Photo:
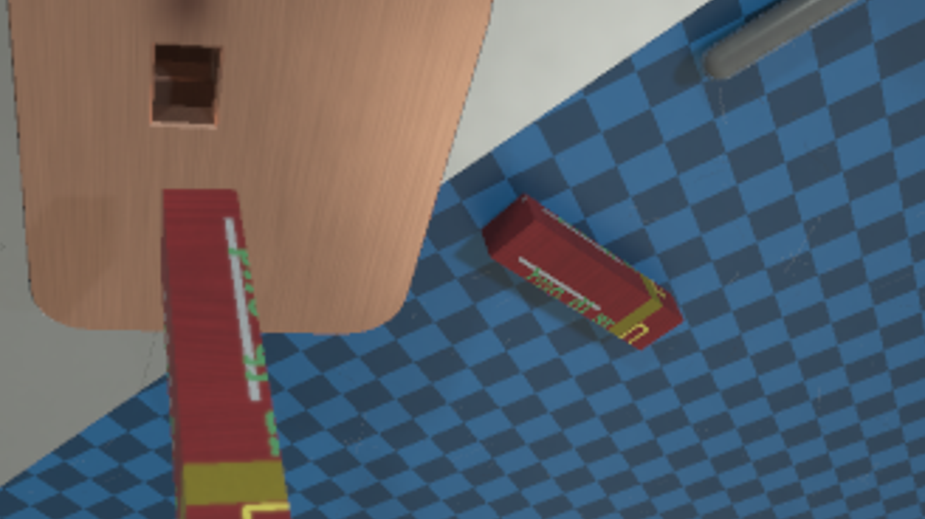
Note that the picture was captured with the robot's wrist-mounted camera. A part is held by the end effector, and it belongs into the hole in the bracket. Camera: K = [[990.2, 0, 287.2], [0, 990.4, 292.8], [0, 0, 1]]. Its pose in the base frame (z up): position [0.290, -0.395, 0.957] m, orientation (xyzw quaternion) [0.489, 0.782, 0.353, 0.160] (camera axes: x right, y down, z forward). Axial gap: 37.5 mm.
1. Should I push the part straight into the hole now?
Not yet. Tilt the part's tail end 2° to the left and 3° further from the camera, pivoting on its tip. Shift the part 0.1 cm to the left and 0.2 cm nearer to the camera. Then push it straight in.
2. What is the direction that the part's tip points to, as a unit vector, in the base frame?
[0.06, -0.01, -1.00]
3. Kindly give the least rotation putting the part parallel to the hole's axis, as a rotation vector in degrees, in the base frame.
[1, 3, 0]
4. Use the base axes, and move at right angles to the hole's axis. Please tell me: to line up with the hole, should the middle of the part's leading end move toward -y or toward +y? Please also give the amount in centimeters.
0.2 cm -y
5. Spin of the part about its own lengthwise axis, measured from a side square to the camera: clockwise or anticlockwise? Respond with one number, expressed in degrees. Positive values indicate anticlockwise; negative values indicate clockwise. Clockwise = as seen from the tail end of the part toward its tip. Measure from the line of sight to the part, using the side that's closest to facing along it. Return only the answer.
-8
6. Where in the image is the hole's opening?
x=185, y=87
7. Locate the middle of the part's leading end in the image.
x=197, y=230
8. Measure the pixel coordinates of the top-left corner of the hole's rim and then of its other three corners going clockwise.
x=155, y=46, x=221, y=50, x=214, y=126, x=152, y=123
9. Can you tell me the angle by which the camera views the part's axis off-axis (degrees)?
39
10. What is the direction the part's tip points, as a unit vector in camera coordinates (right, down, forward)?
[-0.14, -0.67, 0.73]
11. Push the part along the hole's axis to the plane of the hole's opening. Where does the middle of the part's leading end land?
x=191, y=98
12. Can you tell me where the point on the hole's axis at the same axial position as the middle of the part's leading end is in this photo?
x=191, y=219
